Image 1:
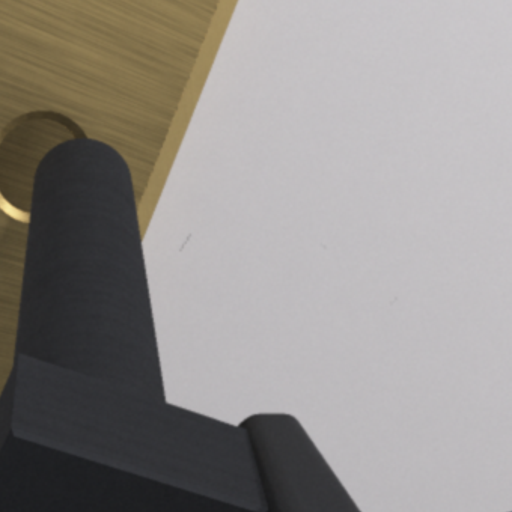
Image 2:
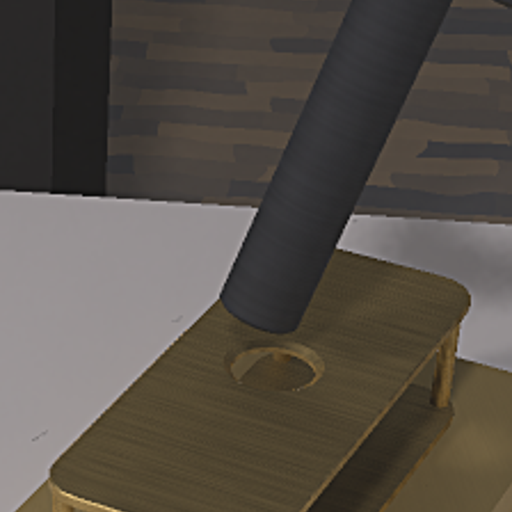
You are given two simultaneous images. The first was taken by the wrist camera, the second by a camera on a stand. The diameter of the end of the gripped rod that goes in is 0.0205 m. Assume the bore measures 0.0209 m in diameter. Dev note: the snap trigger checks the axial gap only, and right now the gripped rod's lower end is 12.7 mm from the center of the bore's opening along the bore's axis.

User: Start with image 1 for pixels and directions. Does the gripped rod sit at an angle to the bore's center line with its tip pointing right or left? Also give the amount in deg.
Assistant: 18.9° right
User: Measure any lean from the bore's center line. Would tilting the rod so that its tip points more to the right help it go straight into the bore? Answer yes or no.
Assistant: no
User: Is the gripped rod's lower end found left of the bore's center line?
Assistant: No
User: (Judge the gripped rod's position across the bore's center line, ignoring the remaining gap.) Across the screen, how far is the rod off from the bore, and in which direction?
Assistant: 5.1 mm to the right
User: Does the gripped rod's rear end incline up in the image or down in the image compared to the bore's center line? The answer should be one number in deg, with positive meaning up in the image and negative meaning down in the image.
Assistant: -8.3
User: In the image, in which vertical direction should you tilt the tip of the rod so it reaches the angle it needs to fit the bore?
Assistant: Down
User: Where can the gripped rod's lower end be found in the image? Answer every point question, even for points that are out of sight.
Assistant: (82, 184)
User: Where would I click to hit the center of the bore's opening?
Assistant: (41, 168)
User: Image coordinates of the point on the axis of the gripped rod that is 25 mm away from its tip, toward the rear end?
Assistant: (83, 235)
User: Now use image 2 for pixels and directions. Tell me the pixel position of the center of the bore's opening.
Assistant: (273, 364)
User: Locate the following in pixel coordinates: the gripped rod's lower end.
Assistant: (256, 314)
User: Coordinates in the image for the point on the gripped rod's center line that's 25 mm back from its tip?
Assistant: (299, 222)
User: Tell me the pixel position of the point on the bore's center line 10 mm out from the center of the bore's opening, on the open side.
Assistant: (277, 328)
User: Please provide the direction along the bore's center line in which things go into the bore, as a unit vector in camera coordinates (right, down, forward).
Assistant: [-0.01, 0.76, 0.64]
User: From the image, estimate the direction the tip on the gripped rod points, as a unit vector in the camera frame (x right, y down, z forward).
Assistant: [-0.35, 0.78, 0.52]
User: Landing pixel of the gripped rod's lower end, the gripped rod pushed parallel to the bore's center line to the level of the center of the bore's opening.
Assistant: (252, 360)
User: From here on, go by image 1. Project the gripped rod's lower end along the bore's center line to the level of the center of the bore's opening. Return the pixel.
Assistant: (63, 171)
